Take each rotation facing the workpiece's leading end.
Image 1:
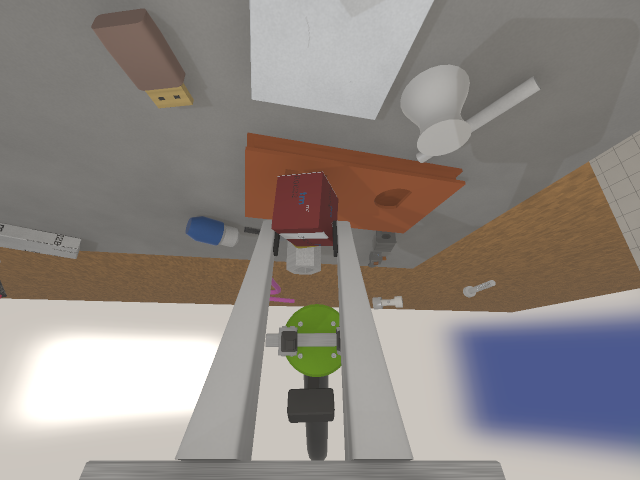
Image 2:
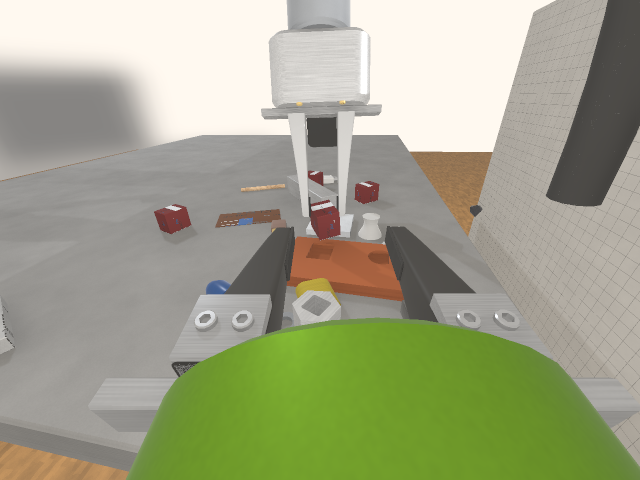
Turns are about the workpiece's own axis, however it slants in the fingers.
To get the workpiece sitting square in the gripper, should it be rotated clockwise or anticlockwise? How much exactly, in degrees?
Anticlockwise, 19 deg
